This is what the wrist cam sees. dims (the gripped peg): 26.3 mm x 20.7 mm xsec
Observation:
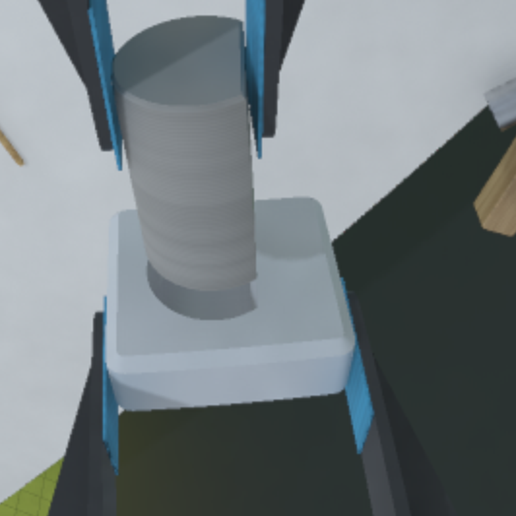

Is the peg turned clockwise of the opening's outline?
Yes.
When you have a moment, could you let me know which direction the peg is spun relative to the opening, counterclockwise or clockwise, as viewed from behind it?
Clockwise
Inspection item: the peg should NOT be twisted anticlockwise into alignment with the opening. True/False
False
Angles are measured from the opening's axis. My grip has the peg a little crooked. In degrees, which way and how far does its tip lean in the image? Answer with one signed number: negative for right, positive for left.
-2.6°
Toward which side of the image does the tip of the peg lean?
Right
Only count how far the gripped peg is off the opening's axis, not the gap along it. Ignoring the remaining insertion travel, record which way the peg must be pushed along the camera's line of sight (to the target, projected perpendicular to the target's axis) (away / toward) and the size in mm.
Away, 4 mm
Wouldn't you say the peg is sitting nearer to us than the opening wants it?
Yes
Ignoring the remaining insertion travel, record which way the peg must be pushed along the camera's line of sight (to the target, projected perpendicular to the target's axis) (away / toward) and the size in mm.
Away, 4 mm
